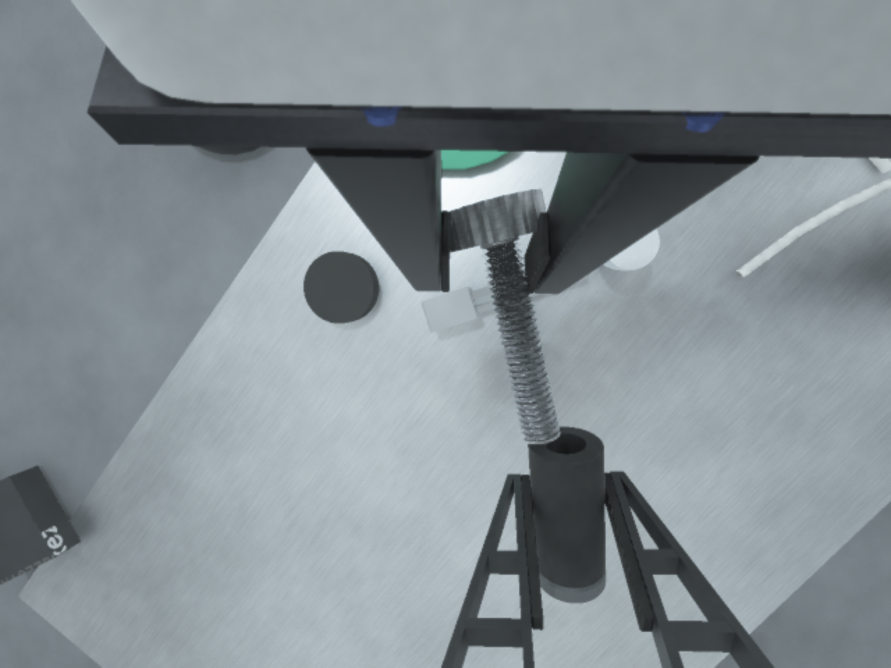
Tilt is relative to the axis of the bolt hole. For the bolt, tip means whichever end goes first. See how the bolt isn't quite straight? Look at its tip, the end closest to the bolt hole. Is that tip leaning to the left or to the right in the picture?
Right

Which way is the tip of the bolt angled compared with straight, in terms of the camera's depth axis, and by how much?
Toward the camera, 4°

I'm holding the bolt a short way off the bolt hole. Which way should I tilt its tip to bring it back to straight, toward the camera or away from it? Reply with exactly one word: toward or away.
away

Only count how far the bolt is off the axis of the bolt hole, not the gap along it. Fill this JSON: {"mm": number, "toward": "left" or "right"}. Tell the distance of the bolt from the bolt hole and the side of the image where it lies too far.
{"mm": 5.8, "toward": "left"}

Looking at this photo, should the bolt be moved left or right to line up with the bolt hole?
It should be moved right.
